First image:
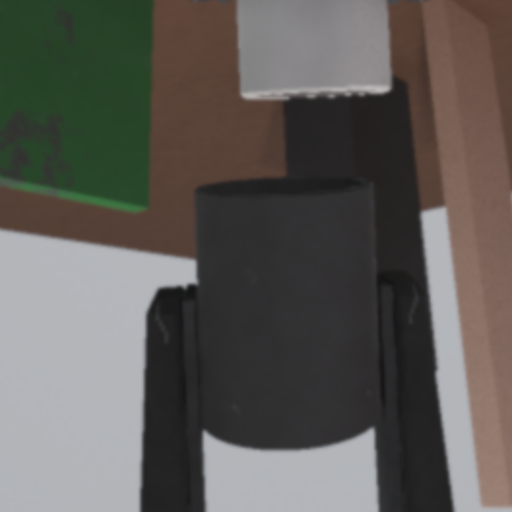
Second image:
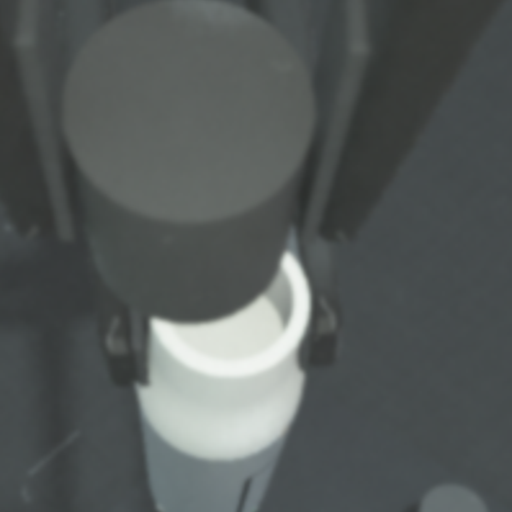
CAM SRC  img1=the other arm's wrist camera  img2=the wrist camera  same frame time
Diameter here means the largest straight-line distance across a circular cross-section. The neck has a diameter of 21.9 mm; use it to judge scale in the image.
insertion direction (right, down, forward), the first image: [-0.04, -1.00, 0.06]
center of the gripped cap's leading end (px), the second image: [189, 232]
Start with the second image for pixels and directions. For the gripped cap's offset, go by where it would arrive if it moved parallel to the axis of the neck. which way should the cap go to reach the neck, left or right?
right
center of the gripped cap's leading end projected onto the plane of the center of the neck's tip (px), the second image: [188, 271]
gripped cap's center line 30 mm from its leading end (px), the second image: [188, 113]
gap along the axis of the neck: 12.6 mm
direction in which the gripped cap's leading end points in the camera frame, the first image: [-0.03, -1.00, 0.03]
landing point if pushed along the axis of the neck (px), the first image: [280, 94]
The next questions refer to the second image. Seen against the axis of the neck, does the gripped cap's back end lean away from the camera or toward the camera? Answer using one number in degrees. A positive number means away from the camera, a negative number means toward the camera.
-2
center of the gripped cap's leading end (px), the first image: [283, 184]
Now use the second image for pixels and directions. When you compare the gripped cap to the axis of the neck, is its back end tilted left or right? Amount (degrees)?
0°
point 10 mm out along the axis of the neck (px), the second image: [232, 270]
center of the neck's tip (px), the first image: [316, 94]
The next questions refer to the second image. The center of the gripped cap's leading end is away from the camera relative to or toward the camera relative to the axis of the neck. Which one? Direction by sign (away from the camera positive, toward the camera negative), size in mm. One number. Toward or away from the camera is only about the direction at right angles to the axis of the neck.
3.6
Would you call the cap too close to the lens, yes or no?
No
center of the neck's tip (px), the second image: [229, 298]
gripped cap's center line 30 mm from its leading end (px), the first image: [290, 402]
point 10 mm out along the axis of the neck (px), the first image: [319, 162]
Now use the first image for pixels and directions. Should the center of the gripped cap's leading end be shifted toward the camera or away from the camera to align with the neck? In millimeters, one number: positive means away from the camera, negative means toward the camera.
4.5
